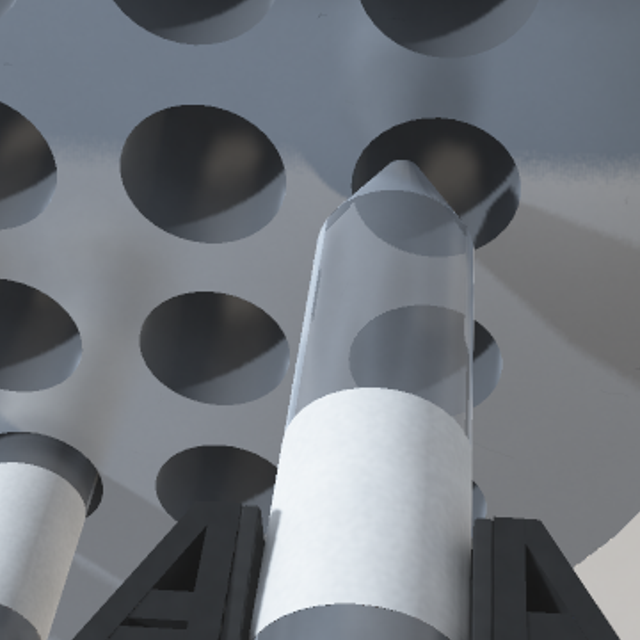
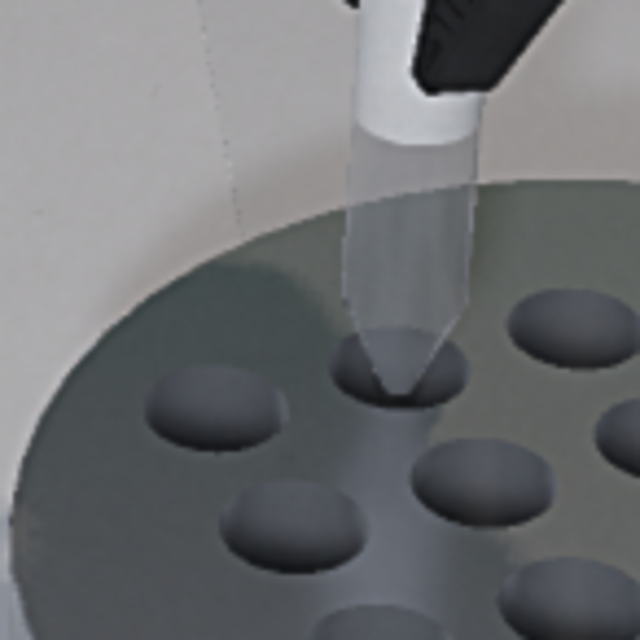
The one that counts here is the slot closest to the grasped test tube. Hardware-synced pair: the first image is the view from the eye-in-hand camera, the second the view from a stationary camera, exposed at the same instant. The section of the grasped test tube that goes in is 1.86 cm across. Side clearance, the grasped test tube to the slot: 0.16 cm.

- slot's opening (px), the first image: (435, 189)
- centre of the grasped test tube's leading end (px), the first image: (402, 174)
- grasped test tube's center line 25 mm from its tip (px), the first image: (391, 299)
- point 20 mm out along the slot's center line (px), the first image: (430, 288)
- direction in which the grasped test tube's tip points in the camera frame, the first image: [0.08, -0.59, 0.80]
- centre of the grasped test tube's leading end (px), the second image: (397, 385)
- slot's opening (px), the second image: (399, 367)
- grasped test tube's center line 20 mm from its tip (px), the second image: (405, 276)
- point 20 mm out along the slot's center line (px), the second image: (406, 259)
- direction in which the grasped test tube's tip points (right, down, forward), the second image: [-0.07, 0.80, 0.60]
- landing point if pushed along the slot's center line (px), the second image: (397, 386)
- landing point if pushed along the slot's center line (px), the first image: (402, 174)
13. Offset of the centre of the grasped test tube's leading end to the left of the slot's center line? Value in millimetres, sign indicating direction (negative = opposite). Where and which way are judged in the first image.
4.4
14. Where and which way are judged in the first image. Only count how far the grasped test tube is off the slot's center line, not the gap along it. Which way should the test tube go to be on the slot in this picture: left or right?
right
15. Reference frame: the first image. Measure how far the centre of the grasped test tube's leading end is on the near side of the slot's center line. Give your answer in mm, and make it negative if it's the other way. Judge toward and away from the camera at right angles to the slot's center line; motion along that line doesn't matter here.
2.1
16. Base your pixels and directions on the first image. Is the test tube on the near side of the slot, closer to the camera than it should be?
Yes
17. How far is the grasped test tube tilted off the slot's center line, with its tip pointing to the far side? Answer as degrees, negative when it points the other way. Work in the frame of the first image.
0.0
